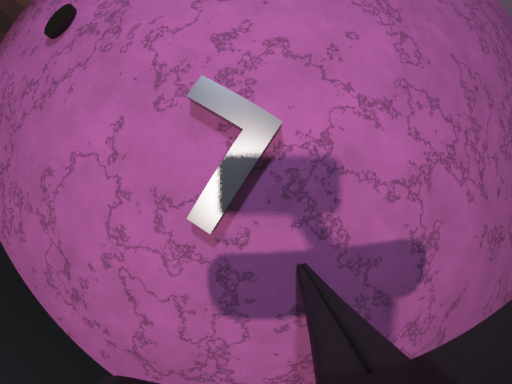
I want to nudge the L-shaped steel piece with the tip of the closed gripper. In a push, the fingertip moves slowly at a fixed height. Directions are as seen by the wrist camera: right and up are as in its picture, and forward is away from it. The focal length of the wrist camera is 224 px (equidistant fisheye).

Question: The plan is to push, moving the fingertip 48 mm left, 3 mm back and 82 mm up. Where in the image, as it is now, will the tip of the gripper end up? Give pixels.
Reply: (237, 159)

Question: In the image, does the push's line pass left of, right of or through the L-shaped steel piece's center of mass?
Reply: Through it

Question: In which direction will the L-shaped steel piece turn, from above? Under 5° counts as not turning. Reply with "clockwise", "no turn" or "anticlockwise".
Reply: no turn
